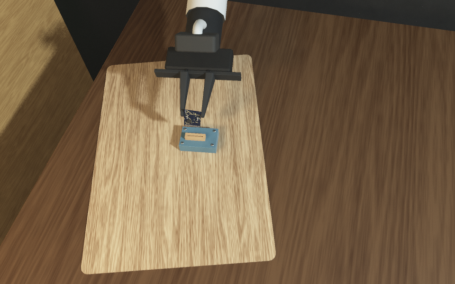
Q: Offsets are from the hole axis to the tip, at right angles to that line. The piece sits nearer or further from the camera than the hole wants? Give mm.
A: Nearer, 5 mm.
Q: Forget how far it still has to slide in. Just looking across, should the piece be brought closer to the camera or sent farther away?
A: farther away
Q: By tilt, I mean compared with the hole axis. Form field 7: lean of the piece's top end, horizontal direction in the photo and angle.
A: Right, 8°
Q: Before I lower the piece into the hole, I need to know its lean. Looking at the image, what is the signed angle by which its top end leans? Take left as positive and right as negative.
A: -8°
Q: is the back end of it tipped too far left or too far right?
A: right
